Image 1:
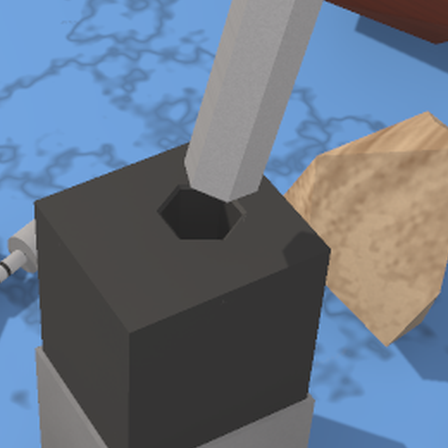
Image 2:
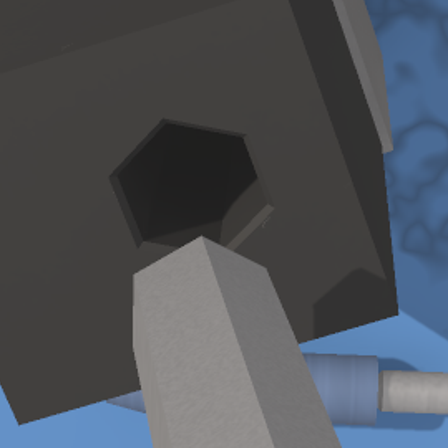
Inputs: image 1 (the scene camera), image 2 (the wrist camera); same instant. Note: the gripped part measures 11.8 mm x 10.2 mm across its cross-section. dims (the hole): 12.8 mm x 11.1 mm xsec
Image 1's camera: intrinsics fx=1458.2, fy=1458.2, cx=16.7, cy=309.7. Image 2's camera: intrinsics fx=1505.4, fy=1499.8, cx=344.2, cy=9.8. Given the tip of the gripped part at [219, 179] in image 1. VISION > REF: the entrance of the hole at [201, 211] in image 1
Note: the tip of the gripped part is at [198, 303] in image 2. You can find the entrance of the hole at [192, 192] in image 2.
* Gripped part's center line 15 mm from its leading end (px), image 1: [245, 97]
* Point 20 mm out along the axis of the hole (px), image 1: [207, 114]
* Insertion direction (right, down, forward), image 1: [0.05, 0.66, 0.75]
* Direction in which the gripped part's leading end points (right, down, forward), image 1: [-0.15, 0.71, 0.69]
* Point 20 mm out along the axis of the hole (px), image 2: [169, 312]
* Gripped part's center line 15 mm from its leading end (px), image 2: [228, 399]
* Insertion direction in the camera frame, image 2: [-0.02, -0.31, 0.95]
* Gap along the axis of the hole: 11 mm
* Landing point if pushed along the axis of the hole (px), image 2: [208, 239]
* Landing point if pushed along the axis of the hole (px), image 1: [215, 230]
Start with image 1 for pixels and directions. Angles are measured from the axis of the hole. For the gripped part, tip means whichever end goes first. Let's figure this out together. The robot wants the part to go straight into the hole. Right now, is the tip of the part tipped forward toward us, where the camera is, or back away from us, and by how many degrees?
Forward toward us, 6 degrees.
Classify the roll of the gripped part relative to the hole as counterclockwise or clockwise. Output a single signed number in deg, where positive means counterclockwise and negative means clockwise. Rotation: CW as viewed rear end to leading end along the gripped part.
-21
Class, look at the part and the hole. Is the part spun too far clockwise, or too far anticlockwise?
clockwise
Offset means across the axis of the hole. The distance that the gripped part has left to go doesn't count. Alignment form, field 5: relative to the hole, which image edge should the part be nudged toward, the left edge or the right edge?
Left edge
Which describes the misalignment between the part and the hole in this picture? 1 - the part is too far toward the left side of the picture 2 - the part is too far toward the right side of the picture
2
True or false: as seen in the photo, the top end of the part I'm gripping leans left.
False
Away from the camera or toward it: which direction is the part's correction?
Away from the camera.
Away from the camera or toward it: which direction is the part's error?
Toward the camera.
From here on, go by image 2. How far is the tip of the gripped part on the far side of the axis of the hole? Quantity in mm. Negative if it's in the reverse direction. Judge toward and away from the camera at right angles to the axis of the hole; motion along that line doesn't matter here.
4
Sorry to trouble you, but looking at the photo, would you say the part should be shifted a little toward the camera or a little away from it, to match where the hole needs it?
toward
